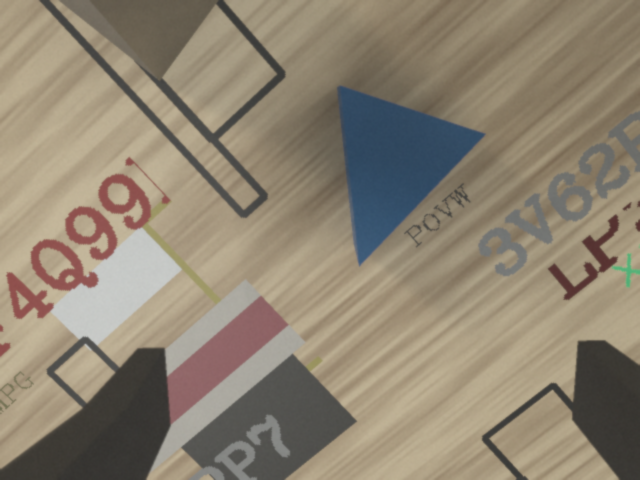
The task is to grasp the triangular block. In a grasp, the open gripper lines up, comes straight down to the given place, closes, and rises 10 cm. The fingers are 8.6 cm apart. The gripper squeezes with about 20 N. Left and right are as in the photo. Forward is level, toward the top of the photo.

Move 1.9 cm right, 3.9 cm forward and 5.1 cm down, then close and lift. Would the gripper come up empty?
No

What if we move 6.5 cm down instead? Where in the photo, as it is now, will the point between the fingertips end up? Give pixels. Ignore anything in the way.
(354, 292)

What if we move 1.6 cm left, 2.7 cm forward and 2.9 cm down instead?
(297, 231)
